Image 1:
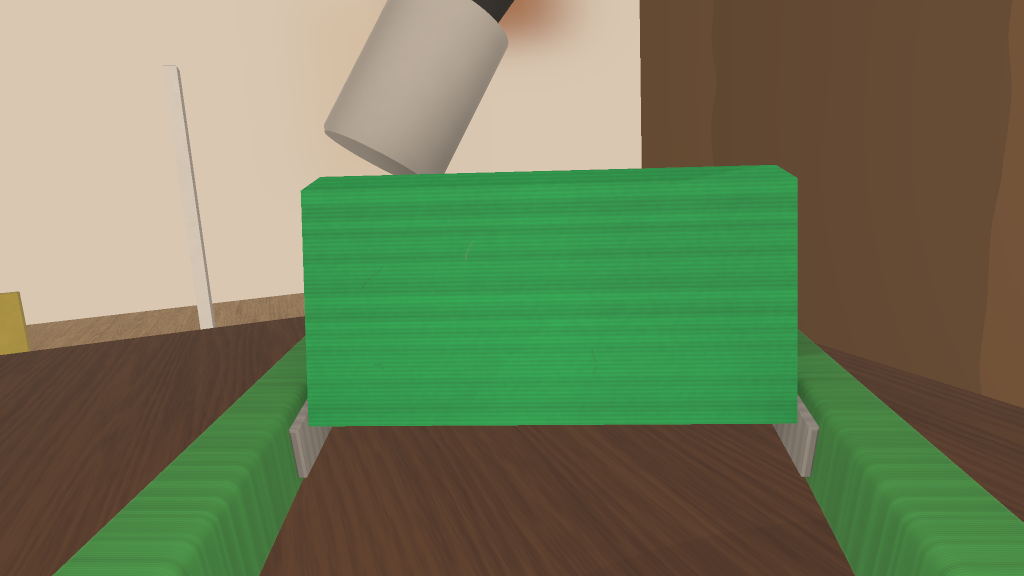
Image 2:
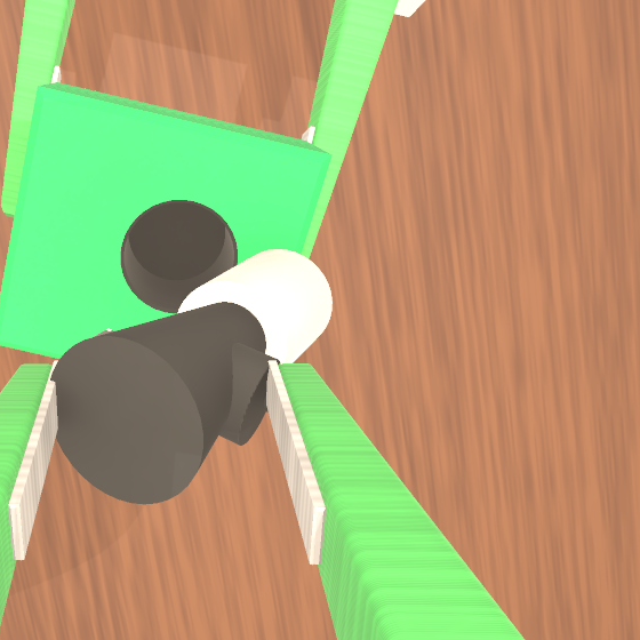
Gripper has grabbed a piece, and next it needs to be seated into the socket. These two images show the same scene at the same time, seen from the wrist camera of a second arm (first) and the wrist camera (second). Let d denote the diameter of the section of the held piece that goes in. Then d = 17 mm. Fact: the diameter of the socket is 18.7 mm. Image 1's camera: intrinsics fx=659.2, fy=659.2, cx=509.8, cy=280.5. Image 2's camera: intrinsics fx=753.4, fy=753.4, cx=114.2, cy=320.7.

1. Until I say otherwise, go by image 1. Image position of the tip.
(379, 161)
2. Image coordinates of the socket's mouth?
(510, 190)
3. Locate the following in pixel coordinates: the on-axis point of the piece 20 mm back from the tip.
(445, 31)
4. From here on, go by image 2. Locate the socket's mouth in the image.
(178, 258)
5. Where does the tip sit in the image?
(282, 298)
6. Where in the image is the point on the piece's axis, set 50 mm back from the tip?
(130, 415)
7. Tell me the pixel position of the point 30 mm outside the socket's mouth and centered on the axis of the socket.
(183, 313)
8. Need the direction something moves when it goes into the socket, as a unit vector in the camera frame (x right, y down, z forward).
[0.06, -0.32, 0.94]
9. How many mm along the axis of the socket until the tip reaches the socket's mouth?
4.6 mm
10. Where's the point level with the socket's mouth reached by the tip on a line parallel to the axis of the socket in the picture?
(278, 290)
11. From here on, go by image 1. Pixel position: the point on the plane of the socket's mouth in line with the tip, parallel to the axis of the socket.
(380, 195)
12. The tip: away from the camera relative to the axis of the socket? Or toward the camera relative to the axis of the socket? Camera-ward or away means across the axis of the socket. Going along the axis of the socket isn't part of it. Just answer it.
away
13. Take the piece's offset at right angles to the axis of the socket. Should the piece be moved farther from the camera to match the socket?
No
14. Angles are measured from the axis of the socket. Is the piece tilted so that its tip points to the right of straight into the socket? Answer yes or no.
no
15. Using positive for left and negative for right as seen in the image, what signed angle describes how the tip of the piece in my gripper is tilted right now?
28°
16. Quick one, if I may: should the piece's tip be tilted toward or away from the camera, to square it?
Away
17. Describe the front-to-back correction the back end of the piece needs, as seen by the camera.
Leaning toward the camera
